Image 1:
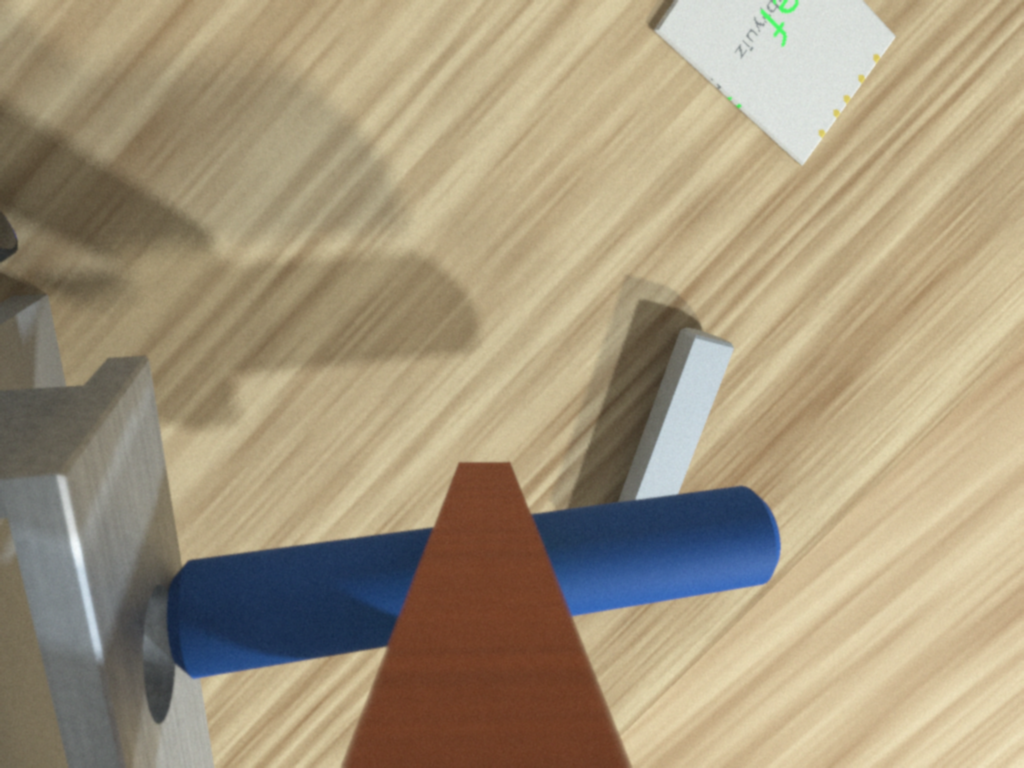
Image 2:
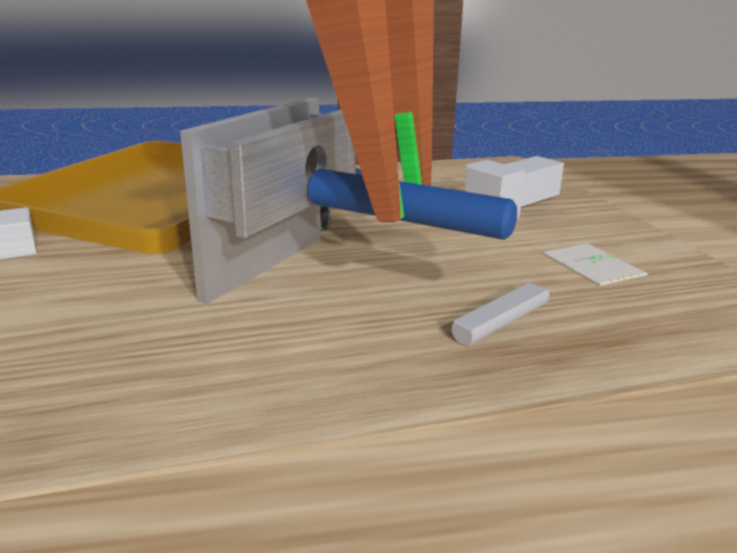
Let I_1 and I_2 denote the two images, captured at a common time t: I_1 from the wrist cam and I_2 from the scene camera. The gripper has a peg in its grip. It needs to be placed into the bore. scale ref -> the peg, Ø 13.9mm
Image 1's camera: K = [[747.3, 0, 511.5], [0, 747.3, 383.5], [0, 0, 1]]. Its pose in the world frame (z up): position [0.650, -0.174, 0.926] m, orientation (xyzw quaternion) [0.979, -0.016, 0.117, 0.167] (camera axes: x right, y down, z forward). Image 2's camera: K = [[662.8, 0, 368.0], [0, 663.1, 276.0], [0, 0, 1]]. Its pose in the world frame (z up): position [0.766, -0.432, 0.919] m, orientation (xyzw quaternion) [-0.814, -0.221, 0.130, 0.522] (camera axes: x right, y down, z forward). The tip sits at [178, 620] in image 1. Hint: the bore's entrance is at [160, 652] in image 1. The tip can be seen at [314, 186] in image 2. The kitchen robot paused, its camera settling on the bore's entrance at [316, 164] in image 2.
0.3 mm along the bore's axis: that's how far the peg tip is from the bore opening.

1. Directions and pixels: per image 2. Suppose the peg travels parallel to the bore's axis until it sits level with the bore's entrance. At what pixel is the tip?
[314, 185]
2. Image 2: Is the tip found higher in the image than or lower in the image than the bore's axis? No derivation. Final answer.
lower
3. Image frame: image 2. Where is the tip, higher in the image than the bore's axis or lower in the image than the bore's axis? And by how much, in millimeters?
lower, 7.9 mm
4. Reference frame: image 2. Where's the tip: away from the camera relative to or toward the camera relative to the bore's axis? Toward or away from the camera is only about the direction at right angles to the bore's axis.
away
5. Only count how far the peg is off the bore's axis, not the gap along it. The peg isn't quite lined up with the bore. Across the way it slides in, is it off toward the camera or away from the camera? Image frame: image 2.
away
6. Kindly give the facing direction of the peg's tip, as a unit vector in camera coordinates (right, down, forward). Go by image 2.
[-0.88, -0.20, 0.42]
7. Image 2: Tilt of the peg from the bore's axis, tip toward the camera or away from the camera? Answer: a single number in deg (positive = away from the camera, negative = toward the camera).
-1.4
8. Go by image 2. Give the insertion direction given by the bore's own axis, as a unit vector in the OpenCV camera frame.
[-0.87, -0.22, 0.44]
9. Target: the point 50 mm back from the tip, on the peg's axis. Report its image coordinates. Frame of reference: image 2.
[436, 207]
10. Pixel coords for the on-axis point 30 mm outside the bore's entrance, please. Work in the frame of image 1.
[432, 614]
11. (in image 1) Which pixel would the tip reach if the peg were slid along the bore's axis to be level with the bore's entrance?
[175, 620]
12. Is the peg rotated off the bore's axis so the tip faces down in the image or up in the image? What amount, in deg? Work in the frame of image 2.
down, 1.1°
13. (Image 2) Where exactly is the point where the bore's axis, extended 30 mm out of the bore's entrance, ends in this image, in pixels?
[386, 177]
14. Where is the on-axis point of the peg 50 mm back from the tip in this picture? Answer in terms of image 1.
[575, 560]
